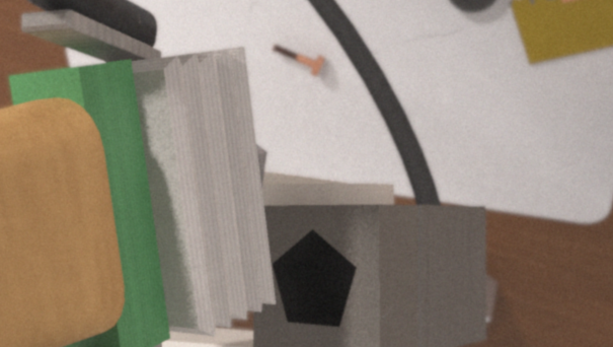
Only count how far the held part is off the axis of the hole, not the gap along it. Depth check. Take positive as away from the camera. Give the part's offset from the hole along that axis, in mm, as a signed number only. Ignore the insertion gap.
+9.6
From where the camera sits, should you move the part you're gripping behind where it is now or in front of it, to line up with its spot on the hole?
In front
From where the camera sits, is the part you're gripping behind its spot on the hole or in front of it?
Behind
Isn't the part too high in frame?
Yes
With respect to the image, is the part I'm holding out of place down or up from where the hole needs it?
up
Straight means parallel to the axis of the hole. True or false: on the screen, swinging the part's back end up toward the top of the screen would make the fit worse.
False
